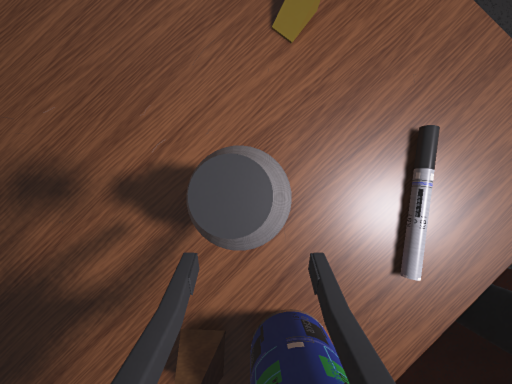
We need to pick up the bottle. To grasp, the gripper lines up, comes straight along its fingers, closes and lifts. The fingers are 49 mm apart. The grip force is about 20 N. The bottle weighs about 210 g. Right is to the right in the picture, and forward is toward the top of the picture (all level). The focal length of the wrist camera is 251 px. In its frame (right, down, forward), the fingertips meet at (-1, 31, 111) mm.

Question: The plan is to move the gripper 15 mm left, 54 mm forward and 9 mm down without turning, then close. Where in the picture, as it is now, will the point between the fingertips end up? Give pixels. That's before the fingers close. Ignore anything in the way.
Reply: (222, 144)

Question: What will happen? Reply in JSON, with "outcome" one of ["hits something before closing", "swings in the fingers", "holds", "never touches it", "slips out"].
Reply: {"outcome": "holds"}
